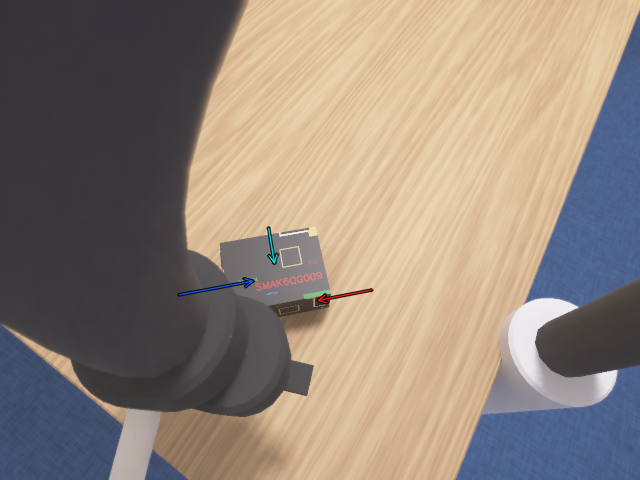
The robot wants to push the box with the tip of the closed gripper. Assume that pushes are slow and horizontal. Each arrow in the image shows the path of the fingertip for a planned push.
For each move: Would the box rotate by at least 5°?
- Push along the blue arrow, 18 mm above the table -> No
